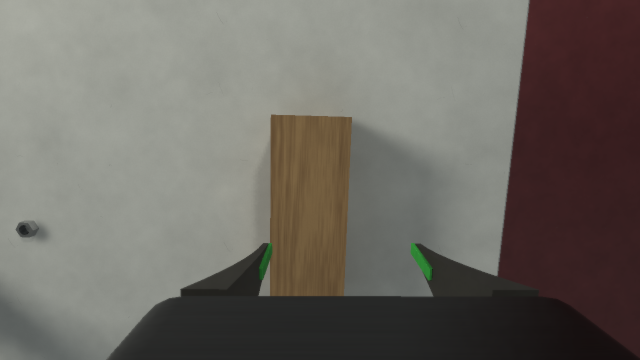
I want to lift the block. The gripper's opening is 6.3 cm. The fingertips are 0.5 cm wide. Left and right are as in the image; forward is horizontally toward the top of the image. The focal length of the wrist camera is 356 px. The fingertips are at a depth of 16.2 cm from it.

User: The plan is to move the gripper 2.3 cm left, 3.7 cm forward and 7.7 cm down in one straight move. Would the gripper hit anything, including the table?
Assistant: No.

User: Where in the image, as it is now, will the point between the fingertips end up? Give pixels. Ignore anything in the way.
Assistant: (300, 149)

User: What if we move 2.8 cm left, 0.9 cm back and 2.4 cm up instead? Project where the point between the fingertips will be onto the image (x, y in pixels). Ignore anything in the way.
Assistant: (274, 291)

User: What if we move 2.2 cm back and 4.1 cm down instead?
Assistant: (336, 257)

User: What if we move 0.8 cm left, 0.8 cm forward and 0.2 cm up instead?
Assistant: (324, 232)
